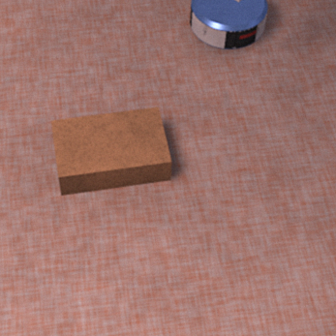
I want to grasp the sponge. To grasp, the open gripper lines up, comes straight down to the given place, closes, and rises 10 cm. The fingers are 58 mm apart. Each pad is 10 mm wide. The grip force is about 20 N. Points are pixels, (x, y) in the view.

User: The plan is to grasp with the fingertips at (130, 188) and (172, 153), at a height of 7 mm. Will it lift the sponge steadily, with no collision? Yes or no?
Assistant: No
